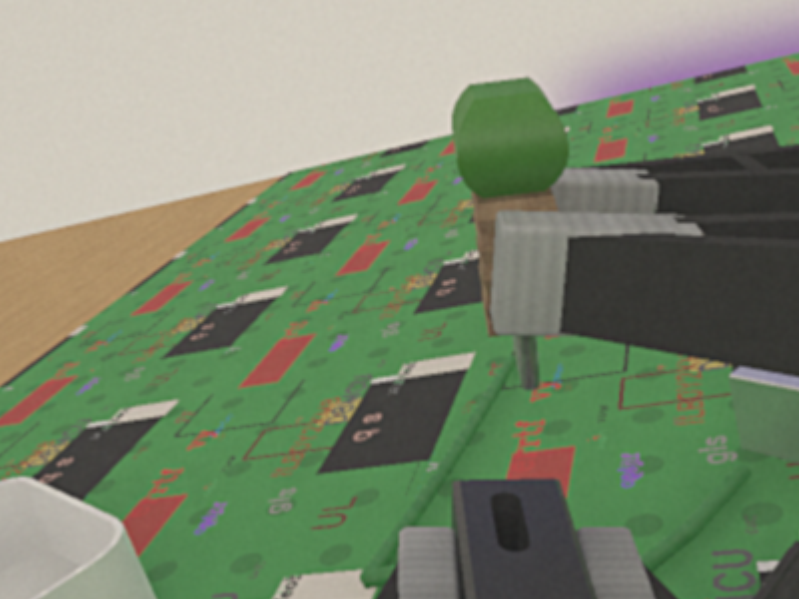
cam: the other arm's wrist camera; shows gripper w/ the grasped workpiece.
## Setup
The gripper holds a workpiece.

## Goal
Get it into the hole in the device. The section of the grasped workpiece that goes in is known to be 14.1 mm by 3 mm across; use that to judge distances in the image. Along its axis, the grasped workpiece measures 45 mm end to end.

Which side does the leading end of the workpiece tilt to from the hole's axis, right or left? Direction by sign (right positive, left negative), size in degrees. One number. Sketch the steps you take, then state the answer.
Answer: Leading end at (527,370)
30 mm back along its center line: (511,188)
If it were straight, that would be at (535,185)
The difference has a component of 24.5 px left
At about 6.89 px/mm, that's 24.5 / 6.89 = 3.6 mm
Its back end leans asin(3.6 / 30) = 7° that way, so its leading end points right
=> 7

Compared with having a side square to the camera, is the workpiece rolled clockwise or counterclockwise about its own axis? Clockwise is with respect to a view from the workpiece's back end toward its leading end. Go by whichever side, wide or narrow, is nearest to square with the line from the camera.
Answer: Counterclockwise

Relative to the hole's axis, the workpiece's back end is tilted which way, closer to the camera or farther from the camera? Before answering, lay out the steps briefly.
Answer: If it were straight, the workpiece would be seen about 65° from end-on
It's seen about 62° from end-on
Its back end leans 65 - 62 = 3° closer to the camera, so its leading end points farther from the camera
=> Closer

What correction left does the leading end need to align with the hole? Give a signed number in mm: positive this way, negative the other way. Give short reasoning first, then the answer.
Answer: Leading end at (527,370), hole at (509,520)
Gap along the axis ≈ 20.2 mm
Pushed straight in, it lands at (521,479)
Its miss has a component of 10.3 px right
Scale that way ≈ 6.26 px/mm
Offset = 10.3 / 6.26 = 1.6 mm
=> 1.6

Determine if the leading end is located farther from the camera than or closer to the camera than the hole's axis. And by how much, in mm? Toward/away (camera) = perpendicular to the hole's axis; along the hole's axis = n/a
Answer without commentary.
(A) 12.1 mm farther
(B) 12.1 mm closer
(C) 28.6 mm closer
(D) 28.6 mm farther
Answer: A

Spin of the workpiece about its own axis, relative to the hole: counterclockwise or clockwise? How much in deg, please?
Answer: 2° clockwise

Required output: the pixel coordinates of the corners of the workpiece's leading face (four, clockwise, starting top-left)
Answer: (514,352), (531,350), (540,389), (522,391)

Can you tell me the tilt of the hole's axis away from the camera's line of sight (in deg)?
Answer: 56

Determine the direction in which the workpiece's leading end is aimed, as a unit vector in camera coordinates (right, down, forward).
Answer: [0.12, 0.90, 0.41]

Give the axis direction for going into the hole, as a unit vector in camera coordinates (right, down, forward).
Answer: [0.00, 0.92, 0.38]
